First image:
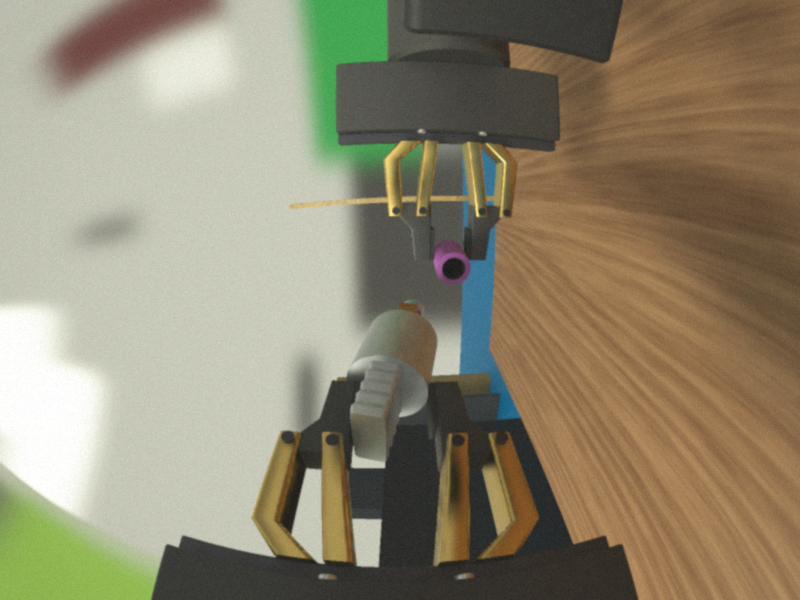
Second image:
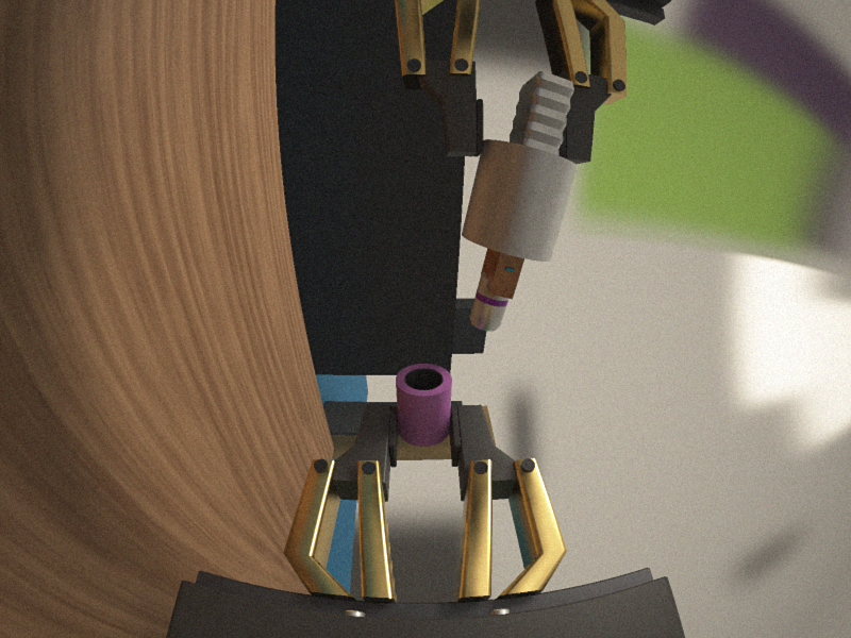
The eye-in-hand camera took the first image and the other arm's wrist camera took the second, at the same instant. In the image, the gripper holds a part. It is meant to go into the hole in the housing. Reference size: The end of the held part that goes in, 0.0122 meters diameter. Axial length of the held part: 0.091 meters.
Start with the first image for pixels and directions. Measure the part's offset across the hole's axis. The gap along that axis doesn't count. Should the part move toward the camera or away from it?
toward
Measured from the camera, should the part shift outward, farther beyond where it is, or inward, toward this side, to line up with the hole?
Inward
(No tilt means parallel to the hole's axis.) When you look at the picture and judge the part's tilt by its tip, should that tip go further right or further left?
The tip should go further left.
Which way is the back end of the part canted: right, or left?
It's canted left.
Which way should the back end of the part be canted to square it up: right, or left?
It should be canted right.
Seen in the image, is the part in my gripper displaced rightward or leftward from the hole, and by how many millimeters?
Leftward, 26.3 mm
